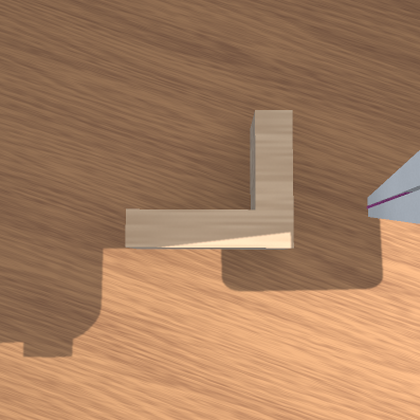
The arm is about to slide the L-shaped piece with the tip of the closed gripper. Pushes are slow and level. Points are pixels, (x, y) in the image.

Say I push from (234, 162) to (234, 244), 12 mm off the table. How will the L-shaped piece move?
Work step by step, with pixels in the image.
In the image, it goes mostly down.
The center of mass is at (233, 205).
The push's line passes through the center of mass.
Pushing down, through the center of mass, slides it with almost no turn.
Answer: It slides along with almost no turn.
